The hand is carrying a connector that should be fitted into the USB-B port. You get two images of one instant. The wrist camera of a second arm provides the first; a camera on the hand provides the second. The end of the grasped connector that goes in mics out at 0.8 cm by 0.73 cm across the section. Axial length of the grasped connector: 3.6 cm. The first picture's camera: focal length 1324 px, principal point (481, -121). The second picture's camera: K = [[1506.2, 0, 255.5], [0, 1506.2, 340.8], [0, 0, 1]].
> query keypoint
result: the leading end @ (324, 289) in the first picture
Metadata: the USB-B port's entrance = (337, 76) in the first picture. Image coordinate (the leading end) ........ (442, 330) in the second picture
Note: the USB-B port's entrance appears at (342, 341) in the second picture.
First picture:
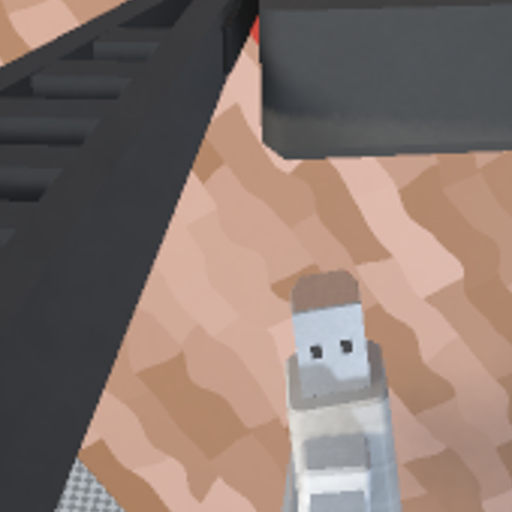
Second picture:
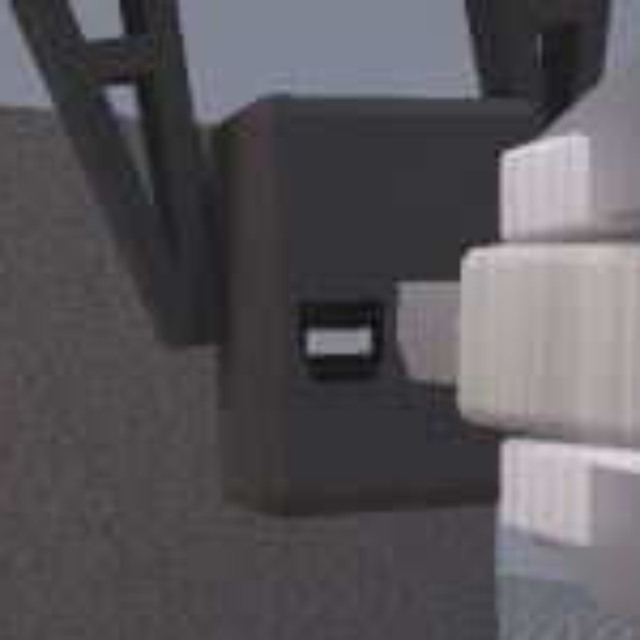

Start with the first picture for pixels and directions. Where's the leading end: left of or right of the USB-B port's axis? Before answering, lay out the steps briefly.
Leading end at (324, 289), USB-B port at (337, 76)
Gap along the axis ≈ 26.5 mm
Pushed straight in, it lands at (321, 77)
Its miss has a component of 15.6 px left
Scale that way ≈ 8.9 px/mm
Offset = 15.6 / 8.9 = 1.8 mm
Answer: Left
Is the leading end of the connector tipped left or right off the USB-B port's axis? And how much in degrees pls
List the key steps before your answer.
Leading end at (324, 289)
10 mm back along its center line: (333, 360)
If it were straight, that would be at (325, 364)
The difference has a component of 8.2 px right
At about 8.43 px/mm, that's 8.2 / 8.43 = 1.0 mm
Its back end leans asin(1.0 / 10) = 6° that way, so its leading end points left
Answer: Left, 6°
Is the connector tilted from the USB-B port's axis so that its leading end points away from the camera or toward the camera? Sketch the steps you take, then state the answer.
Leading end at (324, 289)
10 mm back along its center line: (333, 360)
If it were straight, that would be at (325, 364)
The difference has a component of 3.3 px away from the camera
At about 4.88 px/mm, that's 3.3 / 4.88 = 0.7 mm
Its back end leans asin(0.7 / 10) = 4° that way, so its leading end points toward the camera
Answer: Toward
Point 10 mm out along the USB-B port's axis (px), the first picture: (338, 158)
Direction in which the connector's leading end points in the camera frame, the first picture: [-0.07, -0.95, -0.31]
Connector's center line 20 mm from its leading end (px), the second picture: (601, 340)
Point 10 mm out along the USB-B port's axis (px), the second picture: (383, 338)
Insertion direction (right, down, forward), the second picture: [-0.29, 0.03, 0.96]
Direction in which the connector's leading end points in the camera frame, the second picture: [-0.39, -0.04, 0.92]
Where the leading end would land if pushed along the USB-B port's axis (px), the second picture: (324, 340)
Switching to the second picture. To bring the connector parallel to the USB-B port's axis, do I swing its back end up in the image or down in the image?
Up
